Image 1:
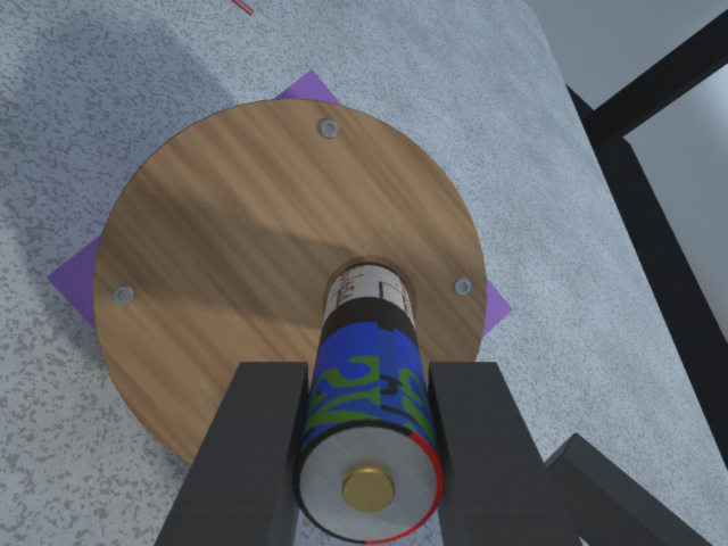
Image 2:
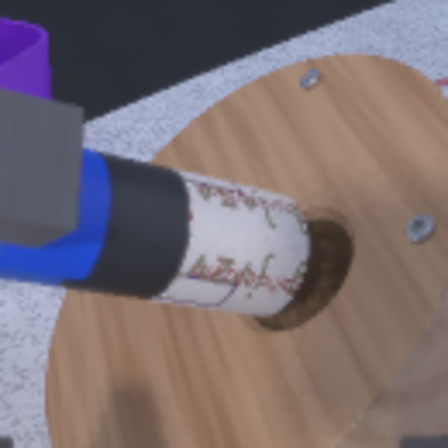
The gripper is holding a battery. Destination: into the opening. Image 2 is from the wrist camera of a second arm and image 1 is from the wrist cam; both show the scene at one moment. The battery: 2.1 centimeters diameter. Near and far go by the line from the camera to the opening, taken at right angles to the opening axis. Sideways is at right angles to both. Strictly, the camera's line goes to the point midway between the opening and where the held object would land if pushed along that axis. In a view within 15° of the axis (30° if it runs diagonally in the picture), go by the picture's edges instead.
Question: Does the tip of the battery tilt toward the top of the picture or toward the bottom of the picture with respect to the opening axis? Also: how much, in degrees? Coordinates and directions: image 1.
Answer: 21° up
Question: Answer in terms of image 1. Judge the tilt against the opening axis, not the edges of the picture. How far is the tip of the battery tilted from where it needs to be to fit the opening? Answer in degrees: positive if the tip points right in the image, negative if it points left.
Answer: +9°
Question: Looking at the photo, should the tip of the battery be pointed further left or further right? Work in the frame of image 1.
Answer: It should be pointed further left.
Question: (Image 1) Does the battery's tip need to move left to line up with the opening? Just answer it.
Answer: no
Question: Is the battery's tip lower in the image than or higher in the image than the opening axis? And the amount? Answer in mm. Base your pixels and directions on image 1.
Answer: 0.1 mm lower
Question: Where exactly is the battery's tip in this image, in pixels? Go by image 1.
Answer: (368, 303)
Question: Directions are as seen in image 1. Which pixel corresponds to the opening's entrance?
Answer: (370, 303)
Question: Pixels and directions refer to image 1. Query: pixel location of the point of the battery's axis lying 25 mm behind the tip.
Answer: (368, 345)
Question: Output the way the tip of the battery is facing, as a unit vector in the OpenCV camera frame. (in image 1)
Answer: [0.00, -0.32, 0.95]
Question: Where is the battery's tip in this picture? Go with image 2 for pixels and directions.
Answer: (269, 255)
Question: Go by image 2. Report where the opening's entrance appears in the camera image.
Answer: (293, 268)
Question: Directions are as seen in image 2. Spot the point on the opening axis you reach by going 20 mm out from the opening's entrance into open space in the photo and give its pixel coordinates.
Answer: (218, 205)
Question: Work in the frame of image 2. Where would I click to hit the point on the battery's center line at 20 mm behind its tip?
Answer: (170, 236)
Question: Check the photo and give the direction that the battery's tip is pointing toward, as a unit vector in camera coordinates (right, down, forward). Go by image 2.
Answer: [0.82, 0.12, 0.56]
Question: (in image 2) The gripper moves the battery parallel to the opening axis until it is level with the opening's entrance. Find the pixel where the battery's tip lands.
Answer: (287, 270)
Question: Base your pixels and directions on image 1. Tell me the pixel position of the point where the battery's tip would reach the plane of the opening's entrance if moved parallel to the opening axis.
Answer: (365, 303)
